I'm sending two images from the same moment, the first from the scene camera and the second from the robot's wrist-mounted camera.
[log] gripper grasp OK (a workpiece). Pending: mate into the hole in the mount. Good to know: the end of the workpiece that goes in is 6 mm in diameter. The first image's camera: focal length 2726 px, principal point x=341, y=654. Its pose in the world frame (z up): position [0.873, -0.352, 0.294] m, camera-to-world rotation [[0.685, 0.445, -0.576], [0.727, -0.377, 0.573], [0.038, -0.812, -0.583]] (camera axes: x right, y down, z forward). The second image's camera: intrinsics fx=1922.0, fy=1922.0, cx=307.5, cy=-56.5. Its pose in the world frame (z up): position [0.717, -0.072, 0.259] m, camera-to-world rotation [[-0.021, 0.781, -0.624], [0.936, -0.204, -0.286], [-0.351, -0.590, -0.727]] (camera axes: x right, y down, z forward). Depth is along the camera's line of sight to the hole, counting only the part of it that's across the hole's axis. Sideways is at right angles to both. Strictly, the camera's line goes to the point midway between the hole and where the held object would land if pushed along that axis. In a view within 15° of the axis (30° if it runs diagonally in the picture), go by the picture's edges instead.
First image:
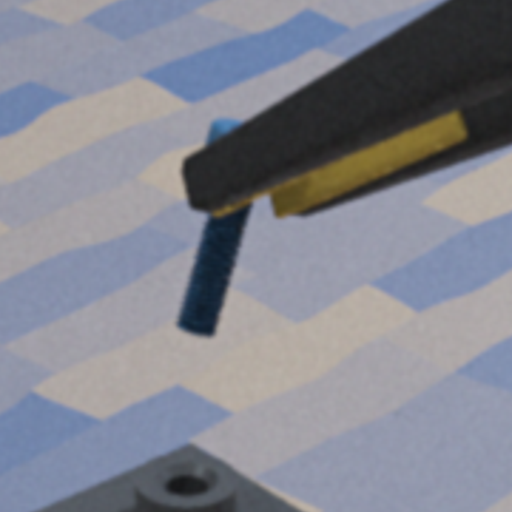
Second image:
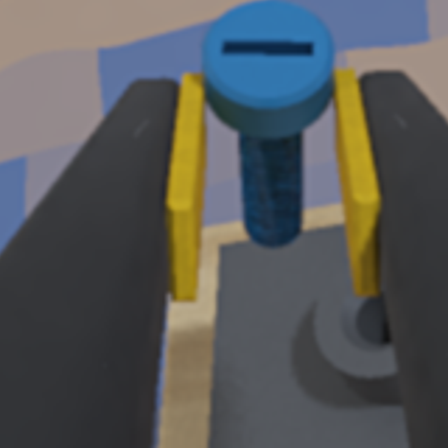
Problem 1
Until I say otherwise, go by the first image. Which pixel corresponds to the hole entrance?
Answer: x=186, y=479
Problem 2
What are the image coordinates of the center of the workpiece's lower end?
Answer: x=195, y=330
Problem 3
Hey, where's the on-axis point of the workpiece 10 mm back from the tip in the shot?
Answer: x=214, y=262
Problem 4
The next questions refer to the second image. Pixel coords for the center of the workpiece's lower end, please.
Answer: x=273, y=223
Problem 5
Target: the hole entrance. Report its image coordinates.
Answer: x=380, y=311
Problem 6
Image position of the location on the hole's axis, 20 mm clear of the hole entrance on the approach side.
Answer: x=315, y=221
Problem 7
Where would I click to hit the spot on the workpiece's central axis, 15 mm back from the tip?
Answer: x=270, y=137
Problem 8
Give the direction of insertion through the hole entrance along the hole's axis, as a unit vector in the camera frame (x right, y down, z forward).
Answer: [0.35, 0.59, 0.73]
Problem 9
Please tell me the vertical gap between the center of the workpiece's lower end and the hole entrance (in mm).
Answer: 26.6
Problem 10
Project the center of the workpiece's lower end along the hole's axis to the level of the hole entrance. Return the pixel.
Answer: x=364, y=344
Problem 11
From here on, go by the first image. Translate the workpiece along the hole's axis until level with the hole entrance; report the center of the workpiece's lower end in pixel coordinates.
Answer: x=193, y=493
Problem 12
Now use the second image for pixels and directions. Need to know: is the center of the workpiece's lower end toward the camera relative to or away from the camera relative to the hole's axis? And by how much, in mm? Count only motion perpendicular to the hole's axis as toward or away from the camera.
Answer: 2.1 mm toward
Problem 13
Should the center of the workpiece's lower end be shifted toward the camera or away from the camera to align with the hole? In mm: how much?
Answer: 2.1 mm away
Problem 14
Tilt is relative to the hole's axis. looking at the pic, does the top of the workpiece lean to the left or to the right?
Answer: right
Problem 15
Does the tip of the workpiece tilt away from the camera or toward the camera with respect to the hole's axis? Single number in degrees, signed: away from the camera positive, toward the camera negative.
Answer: 11.1
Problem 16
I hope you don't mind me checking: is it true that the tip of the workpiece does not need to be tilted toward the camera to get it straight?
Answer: No
